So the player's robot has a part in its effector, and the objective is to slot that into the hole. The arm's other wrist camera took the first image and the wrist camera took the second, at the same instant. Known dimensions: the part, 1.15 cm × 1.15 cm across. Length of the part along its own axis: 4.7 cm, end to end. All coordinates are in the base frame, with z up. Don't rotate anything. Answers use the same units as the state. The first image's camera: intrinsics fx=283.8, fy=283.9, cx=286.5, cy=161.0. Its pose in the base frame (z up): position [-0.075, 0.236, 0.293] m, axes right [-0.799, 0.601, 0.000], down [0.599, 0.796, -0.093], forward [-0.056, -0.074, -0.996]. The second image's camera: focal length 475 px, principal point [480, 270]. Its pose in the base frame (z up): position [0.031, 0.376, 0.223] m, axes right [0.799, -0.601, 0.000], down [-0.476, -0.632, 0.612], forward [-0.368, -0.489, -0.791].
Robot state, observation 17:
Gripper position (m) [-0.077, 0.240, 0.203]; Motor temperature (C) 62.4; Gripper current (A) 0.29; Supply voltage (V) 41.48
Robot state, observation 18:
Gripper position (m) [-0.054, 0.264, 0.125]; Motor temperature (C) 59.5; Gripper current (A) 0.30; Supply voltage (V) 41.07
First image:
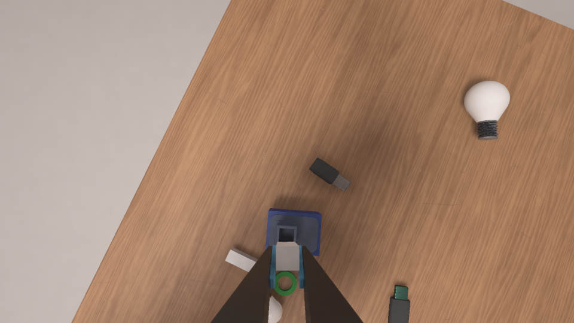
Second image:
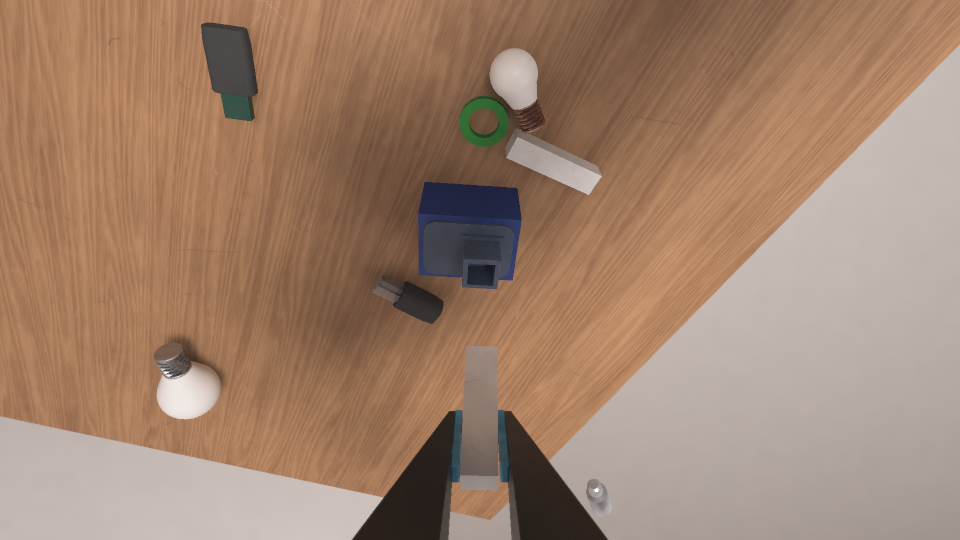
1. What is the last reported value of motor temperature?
59.5 C
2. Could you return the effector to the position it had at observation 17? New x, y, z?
[-0.077, 0.240, 0.203]
